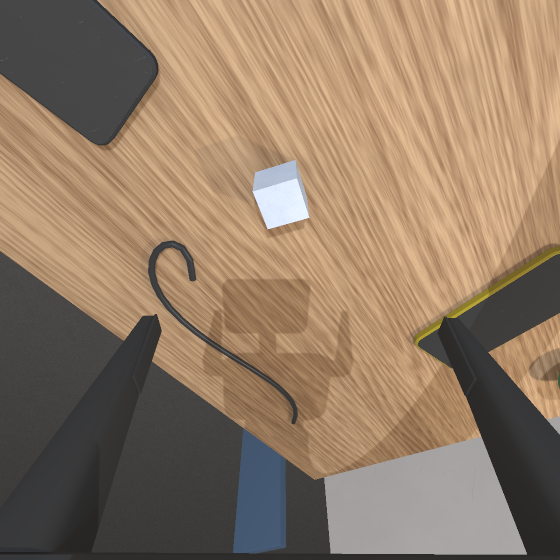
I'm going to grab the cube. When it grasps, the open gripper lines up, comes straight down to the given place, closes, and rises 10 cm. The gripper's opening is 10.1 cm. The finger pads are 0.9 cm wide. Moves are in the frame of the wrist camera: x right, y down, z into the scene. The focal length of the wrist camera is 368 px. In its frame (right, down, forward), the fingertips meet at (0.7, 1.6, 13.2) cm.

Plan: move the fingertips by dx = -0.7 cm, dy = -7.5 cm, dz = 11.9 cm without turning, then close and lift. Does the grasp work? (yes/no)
yes

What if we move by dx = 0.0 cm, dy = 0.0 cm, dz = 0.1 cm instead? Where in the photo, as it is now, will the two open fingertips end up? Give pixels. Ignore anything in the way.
(161, 322) and (438, 324)
